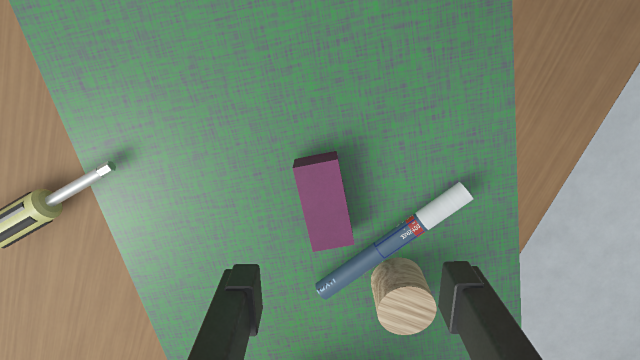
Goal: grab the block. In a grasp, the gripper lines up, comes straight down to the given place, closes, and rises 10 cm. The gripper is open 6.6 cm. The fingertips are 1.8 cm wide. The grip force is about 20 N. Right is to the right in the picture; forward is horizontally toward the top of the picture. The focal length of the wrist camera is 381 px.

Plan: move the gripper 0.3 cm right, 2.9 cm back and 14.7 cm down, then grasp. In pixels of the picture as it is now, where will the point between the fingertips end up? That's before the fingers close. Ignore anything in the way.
(339, 200)

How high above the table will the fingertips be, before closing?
0.6 cm

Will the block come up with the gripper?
Yes

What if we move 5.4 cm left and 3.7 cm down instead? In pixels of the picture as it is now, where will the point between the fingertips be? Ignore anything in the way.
(227, 237)

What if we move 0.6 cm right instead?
(366, 286)
